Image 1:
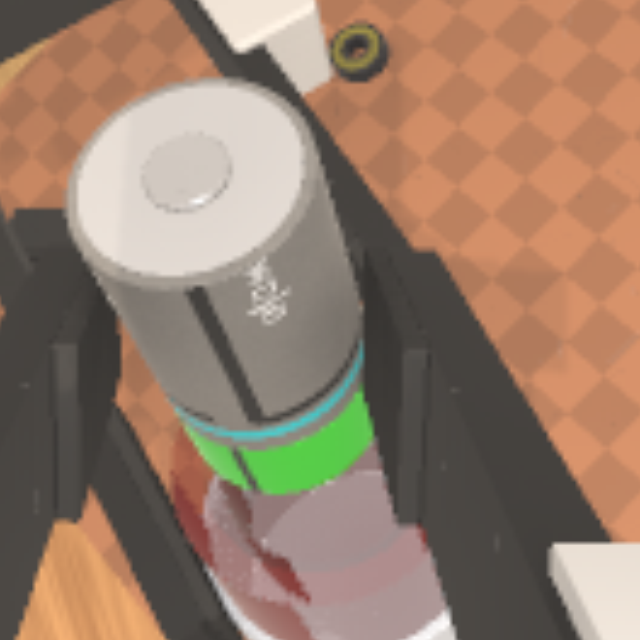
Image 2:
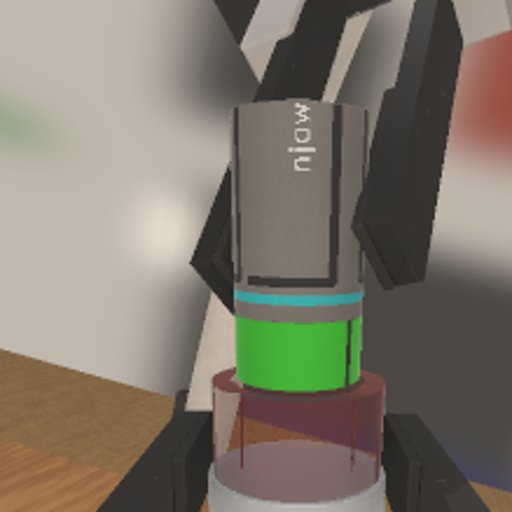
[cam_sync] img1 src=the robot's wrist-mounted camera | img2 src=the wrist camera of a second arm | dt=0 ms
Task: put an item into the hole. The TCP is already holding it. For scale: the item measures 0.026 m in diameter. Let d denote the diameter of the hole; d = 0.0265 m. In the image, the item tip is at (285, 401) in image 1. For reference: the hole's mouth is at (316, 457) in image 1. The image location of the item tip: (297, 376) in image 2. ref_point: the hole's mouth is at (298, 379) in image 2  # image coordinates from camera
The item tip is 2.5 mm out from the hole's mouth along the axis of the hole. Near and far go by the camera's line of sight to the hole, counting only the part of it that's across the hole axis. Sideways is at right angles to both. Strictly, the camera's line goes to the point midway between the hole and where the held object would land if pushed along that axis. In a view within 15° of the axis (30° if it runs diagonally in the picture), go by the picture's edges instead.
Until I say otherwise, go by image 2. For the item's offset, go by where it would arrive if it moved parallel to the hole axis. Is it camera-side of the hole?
Yes.
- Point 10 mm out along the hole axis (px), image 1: (302, 425)
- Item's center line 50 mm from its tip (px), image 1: (188, 176)
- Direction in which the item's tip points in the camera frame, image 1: [0.23, 0.53, 0.82]
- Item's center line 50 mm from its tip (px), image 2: (300, 111)
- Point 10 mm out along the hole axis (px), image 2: (299, 335)
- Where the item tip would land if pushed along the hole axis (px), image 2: (297, 388)
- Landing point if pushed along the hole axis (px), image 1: (289, 410)
